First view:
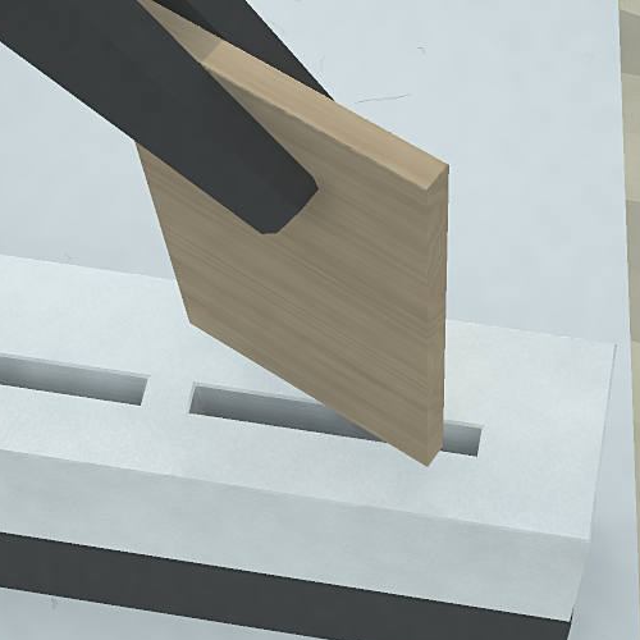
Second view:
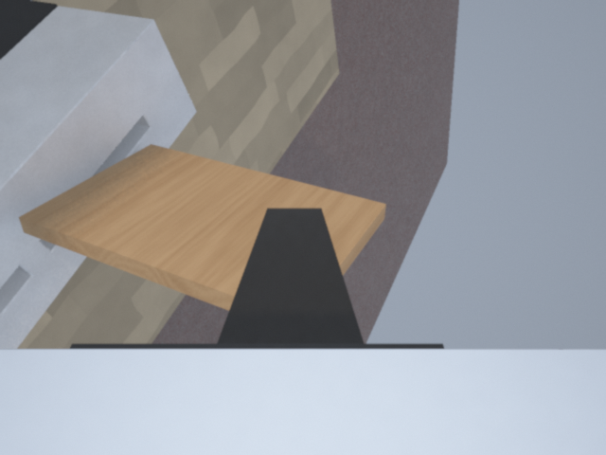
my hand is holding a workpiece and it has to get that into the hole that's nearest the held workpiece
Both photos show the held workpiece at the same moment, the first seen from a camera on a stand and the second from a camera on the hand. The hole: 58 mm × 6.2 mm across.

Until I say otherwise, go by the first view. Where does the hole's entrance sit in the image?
(334, 419)
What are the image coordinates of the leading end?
(314, 383)
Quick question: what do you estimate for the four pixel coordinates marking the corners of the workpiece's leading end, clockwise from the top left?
(205, 303), (442, 446), (427, 467), (189, 323)
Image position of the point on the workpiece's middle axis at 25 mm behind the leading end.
(304, 320)
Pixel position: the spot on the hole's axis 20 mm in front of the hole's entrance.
(327, 371)
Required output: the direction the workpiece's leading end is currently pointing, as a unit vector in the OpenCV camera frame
[-0.01, 0.39, 0.92]
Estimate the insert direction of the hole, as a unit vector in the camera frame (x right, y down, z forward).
[0.00, 0.40, 0.92]
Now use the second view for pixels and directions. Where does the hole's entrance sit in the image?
(100, 179)
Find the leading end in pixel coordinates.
(94, 183)
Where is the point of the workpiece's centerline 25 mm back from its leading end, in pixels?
(152, 201)
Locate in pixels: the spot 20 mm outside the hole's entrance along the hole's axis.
(145, 192)
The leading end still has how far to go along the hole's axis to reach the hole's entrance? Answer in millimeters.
4.3 mm
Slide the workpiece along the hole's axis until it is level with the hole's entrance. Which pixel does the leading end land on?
(84, 180)
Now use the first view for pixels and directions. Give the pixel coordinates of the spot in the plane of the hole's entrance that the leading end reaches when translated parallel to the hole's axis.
(315, 393)
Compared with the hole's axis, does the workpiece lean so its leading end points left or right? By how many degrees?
0.2° left
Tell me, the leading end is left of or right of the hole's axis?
Left
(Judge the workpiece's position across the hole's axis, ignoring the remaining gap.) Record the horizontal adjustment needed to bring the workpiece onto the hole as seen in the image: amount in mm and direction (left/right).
3.0 mm right
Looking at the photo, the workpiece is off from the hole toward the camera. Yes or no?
No
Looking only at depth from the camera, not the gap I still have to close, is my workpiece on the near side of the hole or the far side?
It's on the far side.
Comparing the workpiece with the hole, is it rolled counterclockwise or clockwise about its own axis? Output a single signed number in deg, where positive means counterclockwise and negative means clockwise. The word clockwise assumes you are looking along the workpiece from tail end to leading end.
-24.0
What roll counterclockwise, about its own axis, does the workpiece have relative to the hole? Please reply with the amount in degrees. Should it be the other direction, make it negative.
-24.0
